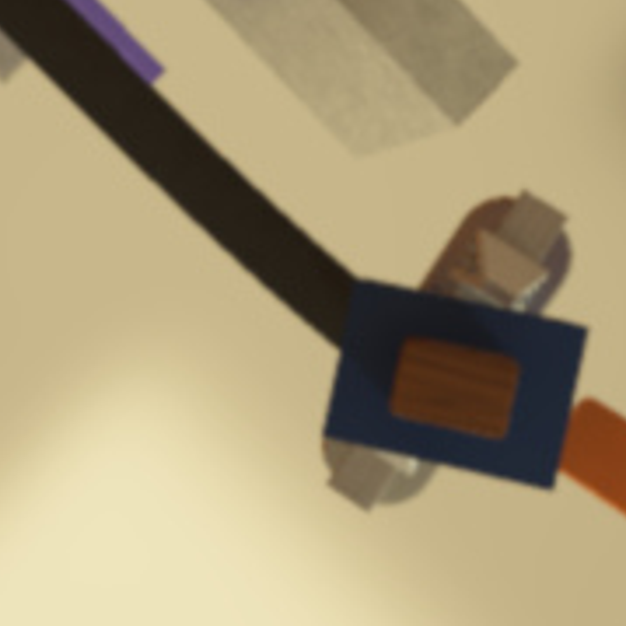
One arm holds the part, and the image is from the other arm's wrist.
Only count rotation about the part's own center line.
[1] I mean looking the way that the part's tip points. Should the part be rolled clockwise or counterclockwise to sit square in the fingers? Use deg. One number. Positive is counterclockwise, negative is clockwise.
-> 21
